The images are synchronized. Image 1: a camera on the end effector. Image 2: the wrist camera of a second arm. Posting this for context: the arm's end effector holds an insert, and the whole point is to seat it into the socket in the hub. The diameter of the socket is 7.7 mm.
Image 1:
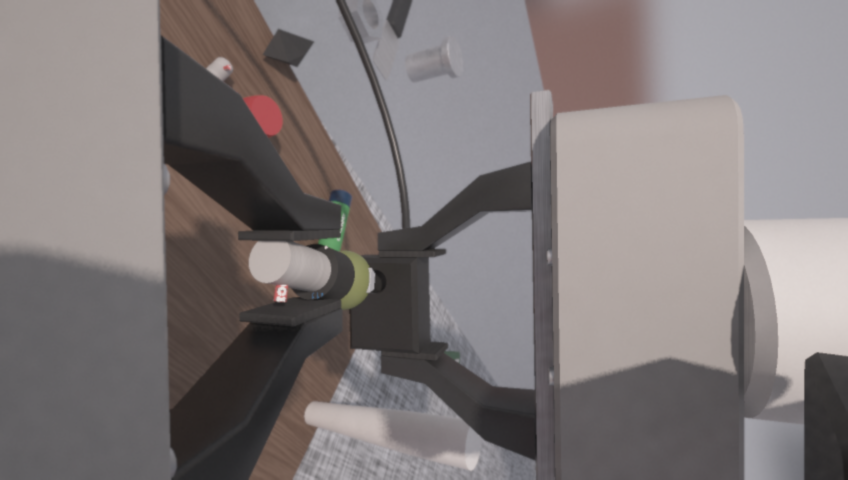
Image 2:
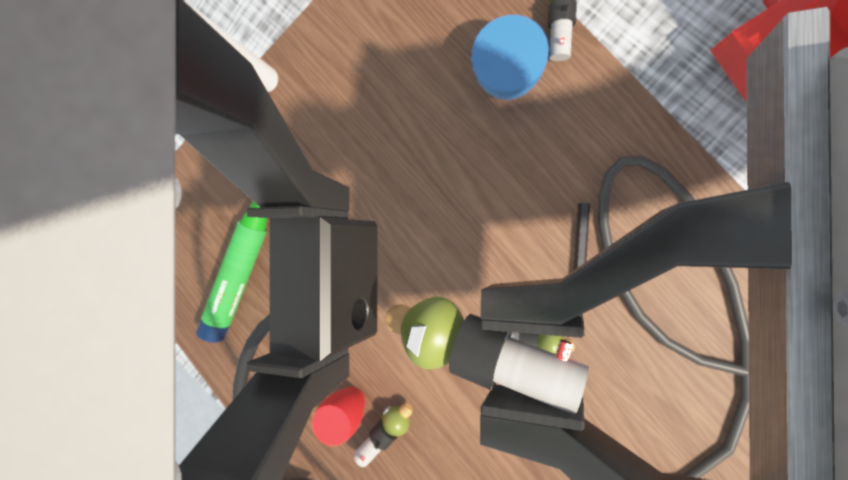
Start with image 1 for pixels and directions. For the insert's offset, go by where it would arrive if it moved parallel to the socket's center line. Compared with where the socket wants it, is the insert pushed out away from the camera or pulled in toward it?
Pushed out

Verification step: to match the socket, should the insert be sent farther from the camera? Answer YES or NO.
NO

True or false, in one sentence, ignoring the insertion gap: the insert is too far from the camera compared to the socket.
True, it is too far from the camera.

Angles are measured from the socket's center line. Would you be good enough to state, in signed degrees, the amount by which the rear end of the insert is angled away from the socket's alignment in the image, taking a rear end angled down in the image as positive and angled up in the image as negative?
-14°

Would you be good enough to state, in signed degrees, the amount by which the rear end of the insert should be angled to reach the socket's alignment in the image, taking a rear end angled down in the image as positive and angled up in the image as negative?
+14°

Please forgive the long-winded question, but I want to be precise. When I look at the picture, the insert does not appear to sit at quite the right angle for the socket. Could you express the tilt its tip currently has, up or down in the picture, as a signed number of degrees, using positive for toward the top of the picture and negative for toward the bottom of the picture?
-14°

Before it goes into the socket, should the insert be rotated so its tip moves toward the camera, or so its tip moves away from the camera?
It should be rotated so its tip moves toward the camera.
